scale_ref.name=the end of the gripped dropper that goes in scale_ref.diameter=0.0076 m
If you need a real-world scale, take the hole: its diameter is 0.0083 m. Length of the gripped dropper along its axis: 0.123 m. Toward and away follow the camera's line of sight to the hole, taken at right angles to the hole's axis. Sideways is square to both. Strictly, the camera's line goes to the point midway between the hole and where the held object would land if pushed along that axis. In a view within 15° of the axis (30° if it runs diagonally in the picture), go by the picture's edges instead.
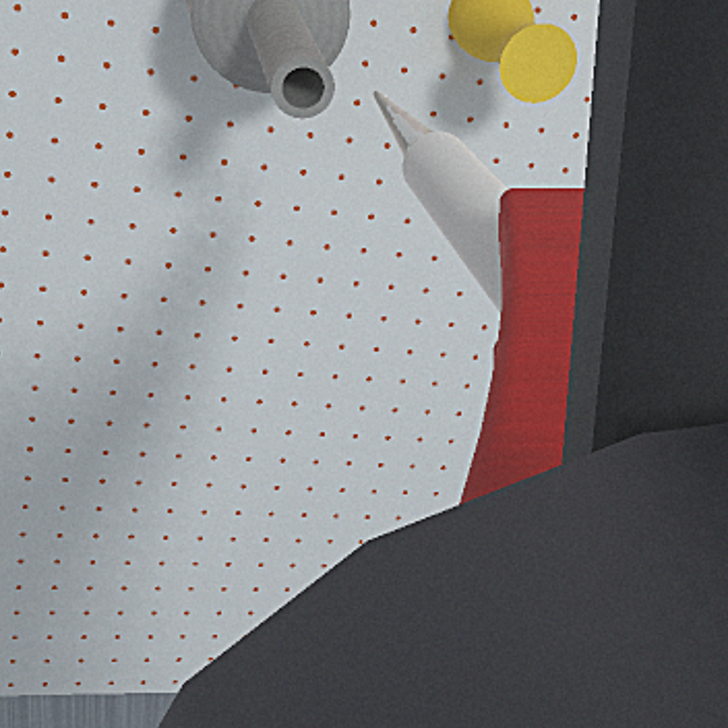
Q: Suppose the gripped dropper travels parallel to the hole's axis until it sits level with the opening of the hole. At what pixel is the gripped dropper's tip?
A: [374, 90]
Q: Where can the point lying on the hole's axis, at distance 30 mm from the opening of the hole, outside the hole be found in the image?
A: [328, 144]
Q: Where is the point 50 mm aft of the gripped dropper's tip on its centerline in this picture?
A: [439, 169]
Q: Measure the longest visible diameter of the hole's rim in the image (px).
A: 43 px
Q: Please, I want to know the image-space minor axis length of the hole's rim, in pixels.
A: 41 px
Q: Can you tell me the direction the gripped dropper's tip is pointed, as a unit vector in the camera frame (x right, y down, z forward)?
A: [-0.23, -0.41, 0.88]
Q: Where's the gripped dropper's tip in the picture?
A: [376, 94]
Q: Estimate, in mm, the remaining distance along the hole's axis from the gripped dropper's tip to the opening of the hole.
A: 2.7 mm
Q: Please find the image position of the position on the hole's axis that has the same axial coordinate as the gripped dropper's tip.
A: [305, 92]
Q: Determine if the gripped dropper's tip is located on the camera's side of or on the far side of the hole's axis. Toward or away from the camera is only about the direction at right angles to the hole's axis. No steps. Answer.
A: Far side
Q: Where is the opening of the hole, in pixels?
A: [303, 88]
